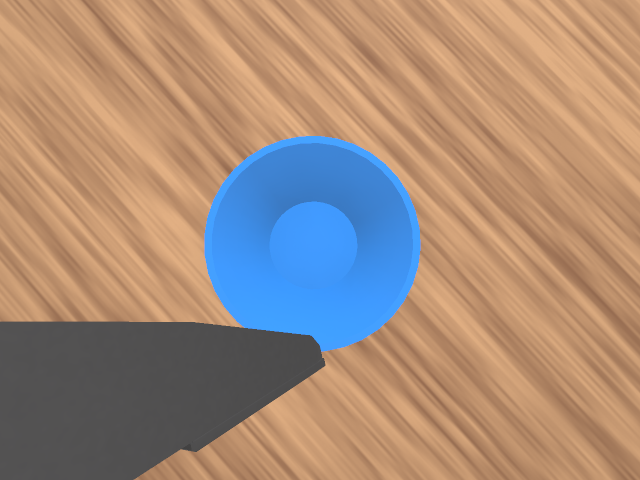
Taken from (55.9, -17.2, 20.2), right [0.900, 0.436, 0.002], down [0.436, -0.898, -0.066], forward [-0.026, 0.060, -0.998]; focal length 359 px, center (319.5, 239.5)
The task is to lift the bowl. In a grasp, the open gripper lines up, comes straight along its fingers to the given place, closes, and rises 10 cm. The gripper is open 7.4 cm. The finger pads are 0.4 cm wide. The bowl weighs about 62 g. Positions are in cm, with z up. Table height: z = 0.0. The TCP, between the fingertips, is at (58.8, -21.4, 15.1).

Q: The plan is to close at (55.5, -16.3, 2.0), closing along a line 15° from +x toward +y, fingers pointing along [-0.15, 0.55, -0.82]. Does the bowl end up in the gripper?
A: No
